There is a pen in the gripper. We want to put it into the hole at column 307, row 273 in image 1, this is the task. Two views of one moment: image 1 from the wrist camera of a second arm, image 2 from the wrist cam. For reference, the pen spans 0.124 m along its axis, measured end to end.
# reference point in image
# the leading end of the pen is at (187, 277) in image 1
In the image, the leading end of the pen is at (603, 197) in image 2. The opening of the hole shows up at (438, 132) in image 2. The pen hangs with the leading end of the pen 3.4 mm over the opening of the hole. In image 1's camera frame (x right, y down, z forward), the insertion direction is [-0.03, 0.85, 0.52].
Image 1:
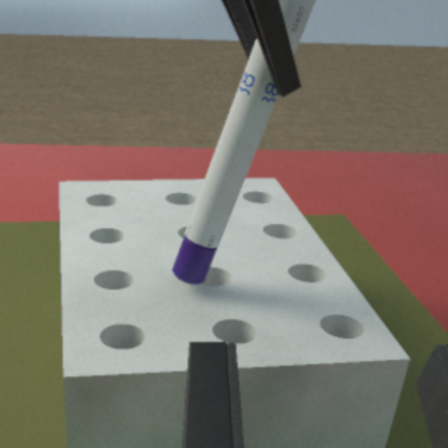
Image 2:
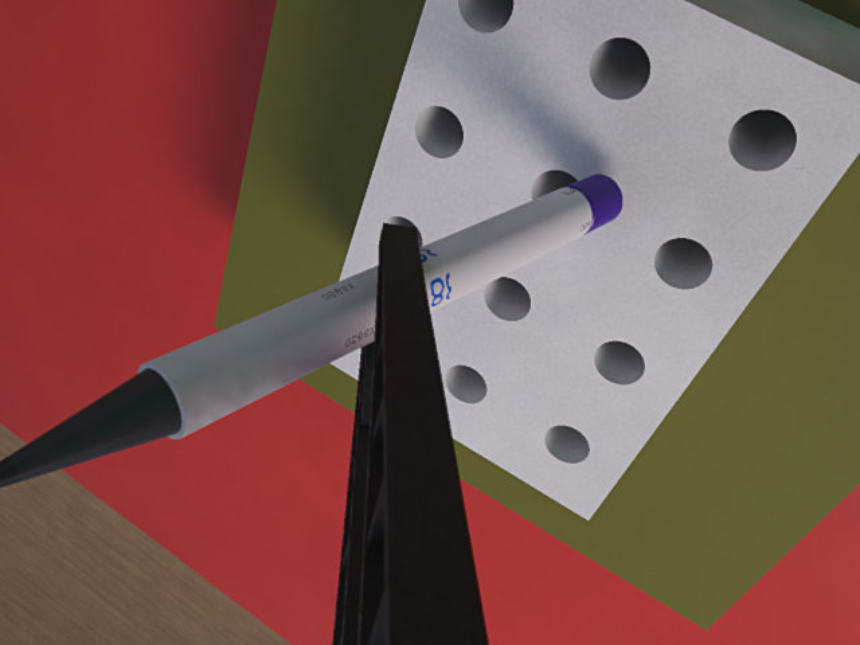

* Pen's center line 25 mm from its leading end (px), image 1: (217, 197)
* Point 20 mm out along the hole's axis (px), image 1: (317, 212)
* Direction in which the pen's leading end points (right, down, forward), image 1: [-0.31, 0.85, 0.43]
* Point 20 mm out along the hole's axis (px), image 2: (396, 162)
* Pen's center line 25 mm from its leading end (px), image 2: (531, 230)
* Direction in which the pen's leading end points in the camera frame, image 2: [0.66, -0.34, 0.66]
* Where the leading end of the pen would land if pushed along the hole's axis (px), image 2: (607, 191)
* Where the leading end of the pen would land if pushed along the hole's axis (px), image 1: (186, 288)
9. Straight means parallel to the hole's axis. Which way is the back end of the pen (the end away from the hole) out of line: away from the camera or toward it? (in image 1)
Away from the camera
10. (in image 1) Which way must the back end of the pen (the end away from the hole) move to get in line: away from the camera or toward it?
Toward it
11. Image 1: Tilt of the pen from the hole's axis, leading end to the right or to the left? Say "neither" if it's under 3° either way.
Left
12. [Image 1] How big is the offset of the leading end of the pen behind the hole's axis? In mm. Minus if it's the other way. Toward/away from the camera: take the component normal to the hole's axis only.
-17.4
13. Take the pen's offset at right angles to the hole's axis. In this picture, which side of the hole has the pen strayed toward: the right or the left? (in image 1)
It has strayed toward the left.
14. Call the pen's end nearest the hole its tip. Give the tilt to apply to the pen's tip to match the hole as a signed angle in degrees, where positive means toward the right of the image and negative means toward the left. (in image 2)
-16.3°
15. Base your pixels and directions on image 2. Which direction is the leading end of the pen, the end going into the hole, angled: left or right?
right
